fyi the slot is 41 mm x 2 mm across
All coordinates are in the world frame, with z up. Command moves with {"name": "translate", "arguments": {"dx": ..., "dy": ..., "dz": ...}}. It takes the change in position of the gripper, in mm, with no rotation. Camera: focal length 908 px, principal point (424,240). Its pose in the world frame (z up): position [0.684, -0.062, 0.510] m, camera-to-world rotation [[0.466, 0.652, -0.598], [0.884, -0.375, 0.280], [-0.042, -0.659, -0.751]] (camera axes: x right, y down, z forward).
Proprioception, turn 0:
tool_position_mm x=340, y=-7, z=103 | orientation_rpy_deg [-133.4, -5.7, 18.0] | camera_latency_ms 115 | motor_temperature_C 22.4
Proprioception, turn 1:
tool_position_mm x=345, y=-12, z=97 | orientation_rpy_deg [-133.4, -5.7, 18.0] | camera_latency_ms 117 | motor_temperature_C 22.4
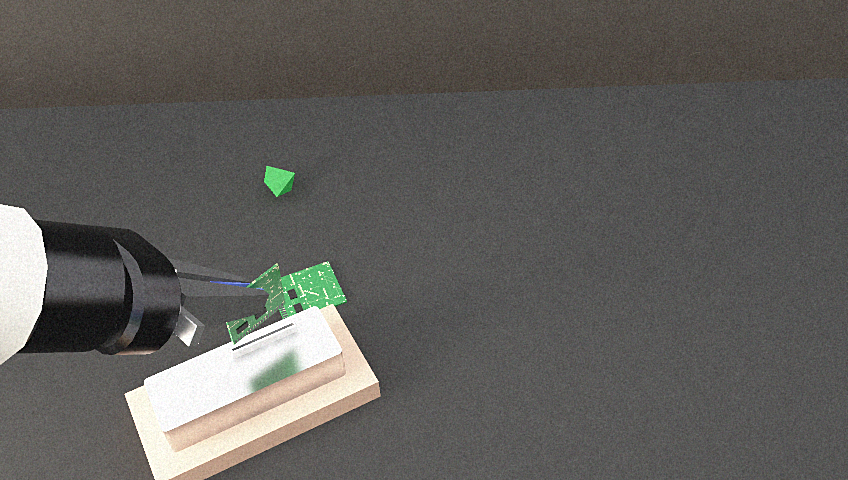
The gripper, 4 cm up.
{"name": "translate", "arguments": {"dx": 0, "dy": 0, "dz": 40}}

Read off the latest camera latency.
117 ms
